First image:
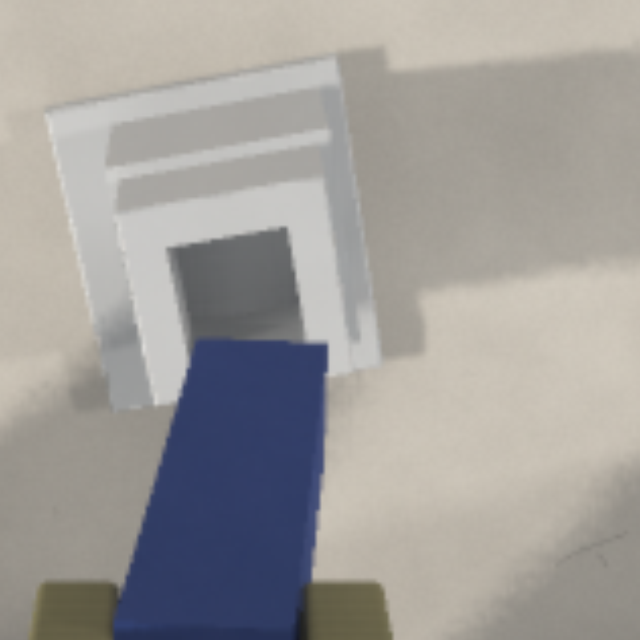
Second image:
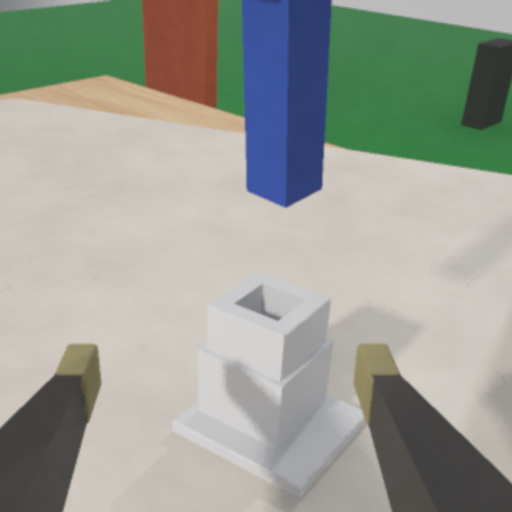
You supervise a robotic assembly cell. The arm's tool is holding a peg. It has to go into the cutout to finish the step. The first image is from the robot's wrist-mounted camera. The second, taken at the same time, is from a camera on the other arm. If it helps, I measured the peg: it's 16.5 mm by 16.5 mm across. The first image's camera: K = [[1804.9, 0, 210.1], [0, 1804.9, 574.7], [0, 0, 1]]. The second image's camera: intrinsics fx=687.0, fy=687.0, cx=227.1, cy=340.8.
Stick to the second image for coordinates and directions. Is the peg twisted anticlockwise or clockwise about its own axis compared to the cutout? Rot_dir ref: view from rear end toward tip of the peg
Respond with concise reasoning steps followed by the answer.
Across its tip, its midline runs from (265, 182) to (304, 198)
Matched to the cutout, that would run from (262, 184) to (307, 196)
So it's rolled about 10° clockwise
So: clockwise
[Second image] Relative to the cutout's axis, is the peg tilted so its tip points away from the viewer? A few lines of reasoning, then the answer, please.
If it were straight, the peg would be seen about 69° from end-on
It's seen about 64° from end-on
Its rear end leans 69 - 64 = 5° toward the viewer, so its tip points away from the viewer
So: yes
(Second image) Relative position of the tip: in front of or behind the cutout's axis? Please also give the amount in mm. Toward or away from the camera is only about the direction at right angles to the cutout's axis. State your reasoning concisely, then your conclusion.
The second image: tip at (284, 190), cutout at (270, 301)
The first image: tip at (261, 401), cutout at (237, 295)
Let g be the gap along the axis, d the offset away from the second image's camera, and s the offset to the right in the second image
s ≈ 2.0 mm
In the second image it looks 34.4 mm out along the axis: 0.86 g + 0.51 d = 34.4
In the first image it looks 2.4 mm across the axis (right is positive): 0.79 d + 0.62 s = 2.4
Solving: g = 39.1 mm, d = 1.5 mm
So: behind, 1.5 mm
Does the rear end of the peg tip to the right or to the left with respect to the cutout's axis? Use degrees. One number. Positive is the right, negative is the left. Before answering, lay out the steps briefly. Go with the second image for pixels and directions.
Tip at (284, 190)
50 mm back along its center line: (286, 15)
If it were straight, that would be at (297, 12)
The difference has a component of 10.7 px to the left
At about 3.79 px/mm, that's 10.7 / 3.79 = 2.8 mm
Its rear end leans asin(2.8 / 50) = 3° that way, so its tip points to the right
So: -3
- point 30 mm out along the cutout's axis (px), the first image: (241, 370)
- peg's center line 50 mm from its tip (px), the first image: (224, 592)
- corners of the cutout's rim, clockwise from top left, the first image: (166, 247), (287, 226), (306, 341), (188, 361)
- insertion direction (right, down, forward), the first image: [0.00, -0.47, 0.88]
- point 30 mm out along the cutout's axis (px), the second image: (275, 219)
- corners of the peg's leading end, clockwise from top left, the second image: (246, 191), (282, 173), (322, 189), (285, 208)
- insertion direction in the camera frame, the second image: [-0.02, 0.83, 0.56]
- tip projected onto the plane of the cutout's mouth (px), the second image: (276, 299)
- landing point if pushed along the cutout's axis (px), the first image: (253, 299)
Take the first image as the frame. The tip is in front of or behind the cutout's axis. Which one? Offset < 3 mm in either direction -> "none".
none
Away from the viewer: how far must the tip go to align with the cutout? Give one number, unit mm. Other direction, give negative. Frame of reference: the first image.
-0.7
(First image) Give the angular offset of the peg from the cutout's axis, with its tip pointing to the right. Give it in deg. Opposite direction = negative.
6
